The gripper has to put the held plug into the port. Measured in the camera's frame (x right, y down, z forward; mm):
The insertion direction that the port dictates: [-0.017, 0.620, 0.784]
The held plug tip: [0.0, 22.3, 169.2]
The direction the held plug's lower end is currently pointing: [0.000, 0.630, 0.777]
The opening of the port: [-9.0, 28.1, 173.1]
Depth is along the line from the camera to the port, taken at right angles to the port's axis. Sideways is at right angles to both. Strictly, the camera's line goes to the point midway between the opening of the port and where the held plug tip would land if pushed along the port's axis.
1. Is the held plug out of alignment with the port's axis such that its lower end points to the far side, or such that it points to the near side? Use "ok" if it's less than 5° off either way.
ok

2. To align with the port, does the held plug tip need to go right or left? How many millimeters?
9.0 mm left

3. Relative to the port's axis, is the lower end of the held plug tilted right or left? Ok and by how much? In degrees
1° right

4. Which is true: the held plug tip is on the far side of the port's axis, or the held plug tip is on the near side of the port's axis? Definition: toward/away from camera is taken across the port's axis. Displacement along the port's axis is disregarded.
Far side
